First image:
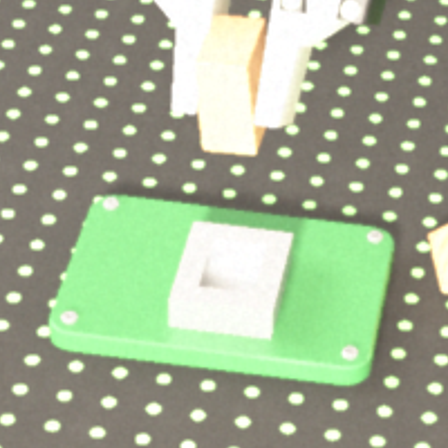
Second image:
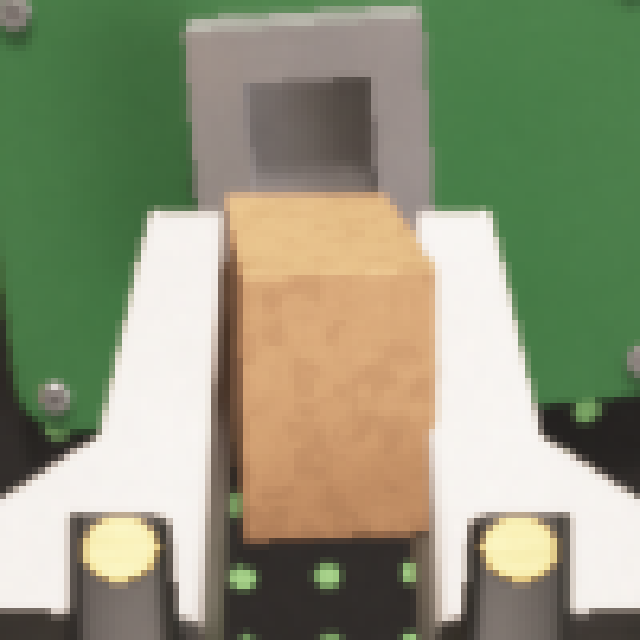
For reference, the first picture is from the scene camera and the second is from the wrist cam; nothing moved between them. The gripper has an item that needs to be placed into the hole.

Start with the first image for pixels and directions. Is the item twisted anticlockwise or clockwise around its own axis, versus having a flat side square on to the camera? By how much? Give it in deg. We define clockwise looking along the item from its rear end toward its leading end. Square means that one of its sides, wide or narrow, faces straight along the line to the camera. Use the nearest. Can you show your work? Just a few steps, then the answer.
Across its leading end, its midline runs from (213, 125) to (265, 130)
Square to the camera, that would run from (212, 131) to (265, 125)
So it's rolled about 18° clockwise
Answer: Clockwise, 18 degrees

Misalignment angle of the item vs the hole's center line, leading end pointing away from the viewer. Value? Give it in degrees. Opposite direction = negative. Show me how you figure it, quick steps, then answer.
Leading end at (239, 128)
20 mm back along its center line: (232, 66)
If it were straight, that would be at (241, 63)
The difference has a component of 2.7 px toward the viewer
At about 2.26 px/mm, that's 2.7 / 2.26 = 1.2 mm
Its rear end leans asin(1.2 / 20) = 3° that way, so its leading end points away from the viewer
Answer: +3

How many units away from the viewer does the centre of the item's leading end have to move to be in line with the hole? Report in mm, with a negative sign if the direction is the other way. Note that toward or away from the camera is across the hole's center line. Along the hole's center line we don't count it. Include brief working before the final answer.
The first image: leading end at (239, 128), hole at (232, 265)
The second image: leading end at (305, 306), hole at (312, 167)
Let g be the gap along the axis, d the offset away from the first image's camera, and s the offset to the right in the first image
s ≈ 0.7 mm
In the first image it looks 35.1 mm out along the axis: 0.78 g + 0.63 d = 35.1
In the second image it looks 12.1 mm out along the axis: 0.25 g + 0.94 d + 0.23 s = 12.1
Solving: g = 44.2 mm, d = 0.9 mm
Answer: -0.9

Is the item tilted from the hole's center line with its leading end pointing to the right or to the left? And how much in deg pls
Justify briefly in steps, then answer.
Leading end at (239, 128)
20 mm back along its center line: (232, 66)
If it were straight, that would be at (241, 63)
The difference has a component of 8.9 px to the left
At about 4.01 px/mm, that's 8.9 / 4.01 = 2.2 mm
Its rear end leans asin(2.2 / 20) = 6° that way, so its leading end points to the right
Answer: Right, 6 degrees

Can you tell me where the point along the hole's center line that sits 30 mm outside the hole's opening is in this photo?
(235, 175)

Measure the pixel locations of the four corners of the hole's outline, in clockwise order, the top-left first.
(212, 238), (265, 245), (252, 293), (198, 286)

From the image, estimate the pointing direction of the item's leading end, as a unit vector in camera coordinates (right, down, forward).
[0.02, 0.77, 0.63]

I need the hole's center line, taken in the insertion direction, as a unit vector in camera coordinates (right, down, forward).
[-0.09, 0.81, 0.58]

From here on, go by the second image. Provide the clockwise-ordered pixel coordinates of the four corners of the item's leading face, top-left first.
(225, 196), (383, 193), (382, 410), (228, 415)

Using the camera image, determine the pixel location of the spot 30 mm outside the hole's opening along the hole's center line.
(311, 246)

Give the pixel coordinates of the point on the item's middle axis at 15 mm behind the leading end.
(322, 355)

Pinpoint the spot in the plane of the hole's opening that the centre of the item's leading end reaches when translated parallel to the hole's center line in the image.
(308, 175)

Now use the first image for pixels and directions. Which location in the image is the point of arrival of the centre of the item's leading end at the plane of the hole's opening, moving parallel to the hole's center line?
(235, 263)

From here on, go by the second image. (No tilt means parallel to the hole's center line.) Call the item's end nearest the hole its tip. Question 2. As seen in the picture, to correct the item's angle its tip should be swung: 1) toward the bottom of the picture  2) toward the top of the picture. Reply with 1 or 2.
2

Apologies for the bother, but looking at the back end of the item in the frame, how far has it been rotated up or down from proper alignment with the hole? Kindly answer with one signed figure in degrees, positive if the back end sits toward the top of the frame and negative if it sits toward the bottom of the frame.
+5°

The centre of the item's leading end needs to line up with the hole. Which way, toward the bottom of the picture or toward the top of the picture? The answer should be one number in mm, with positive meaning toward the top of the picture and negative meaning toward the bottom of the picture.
+0.9

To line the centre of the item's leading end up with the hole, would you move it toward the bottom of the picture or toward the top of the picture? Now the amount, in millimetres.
Up, 0.9 mm
